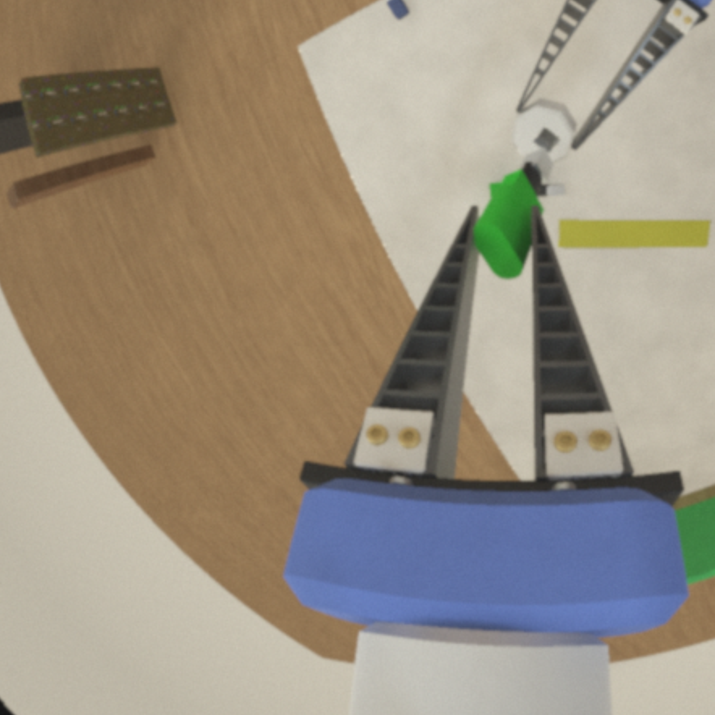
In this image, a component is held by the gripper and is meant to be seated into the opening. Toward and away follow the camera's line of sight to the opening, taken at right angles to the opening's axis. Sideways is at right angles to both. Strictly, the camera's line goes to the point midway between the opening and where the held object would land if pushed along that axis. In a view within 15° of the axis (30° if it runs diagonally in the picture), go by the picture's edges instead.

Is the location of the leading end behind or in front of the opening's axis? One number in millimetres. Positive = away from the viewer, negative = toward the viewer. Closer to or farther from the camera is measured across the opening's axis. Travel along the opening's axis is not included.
4
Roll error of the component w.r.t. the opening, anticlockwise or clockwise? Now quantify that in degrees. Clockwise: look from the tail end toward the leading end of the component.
Clockwise, 27.3 deg
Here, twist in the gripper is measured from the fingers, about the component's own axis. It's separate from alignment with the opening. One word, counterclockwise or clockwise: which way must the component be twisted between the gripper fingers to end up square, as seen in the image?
clockwise
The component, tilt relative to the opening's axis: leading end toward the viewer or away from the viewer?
Toward
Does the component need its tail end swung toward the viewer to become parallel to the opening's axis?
Yes
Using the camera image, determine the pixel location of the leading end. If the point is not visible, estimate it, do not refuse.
[540, 159]
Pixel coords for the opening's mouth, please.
[546, 140]
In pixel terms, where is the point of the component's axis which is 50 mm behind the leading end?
[519, 204]
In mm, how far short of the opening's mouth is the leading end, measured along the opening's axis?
Can't tell exactly at this size: probably 2 to 30 mm. A closer look would settle it.
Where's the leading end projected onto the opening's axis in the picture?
[541, 152]
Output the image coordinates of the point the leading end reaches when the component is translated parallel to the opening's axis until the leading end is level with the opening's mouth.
[545, 147]
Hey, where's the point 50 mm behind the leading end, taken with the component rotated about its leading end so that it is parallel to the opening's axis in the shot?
[522, 200]
